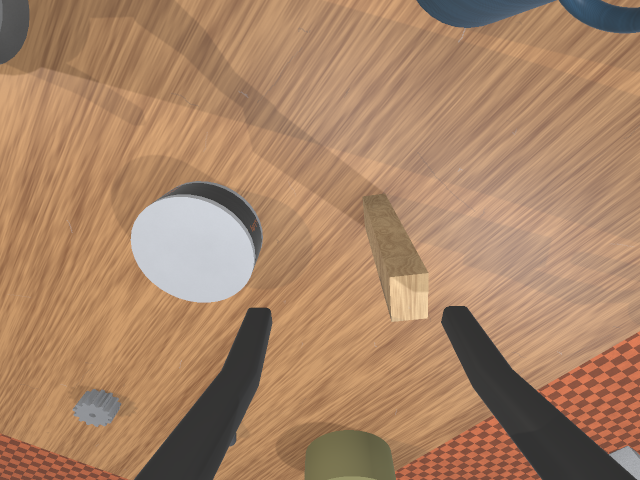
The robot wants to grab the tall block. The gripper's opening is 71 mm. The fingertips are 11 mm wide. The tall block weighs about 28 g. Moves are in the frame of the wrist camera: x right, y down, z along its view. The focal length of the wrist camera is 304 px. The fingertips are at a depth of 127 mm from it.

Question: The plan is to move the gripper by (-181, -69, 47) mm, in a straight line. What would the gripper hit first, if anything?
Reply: Nothing

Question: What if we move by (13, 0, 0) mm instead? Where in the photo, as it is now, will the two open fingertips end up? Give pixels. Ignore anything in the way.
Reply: (301, 317) and (472, 316)

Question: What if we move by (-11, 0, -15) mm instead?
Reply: (236, 327) and (430, 326)

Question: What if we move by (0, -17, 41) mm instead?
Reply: (283, 268) and (412, 267)

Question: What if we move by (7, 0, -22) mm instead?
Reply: (280, 333) and (487, 332)

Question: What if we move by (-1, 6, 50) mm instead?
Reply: (284, 305) and (406, 304)

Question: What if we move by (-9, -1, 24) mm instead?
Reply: (261, 303) and (405, 302)

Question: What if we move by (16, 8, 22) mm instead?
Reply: (311, 322) and (457, 321)

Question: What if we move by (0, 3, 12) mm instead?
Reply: (276, 317) and (431, 316)
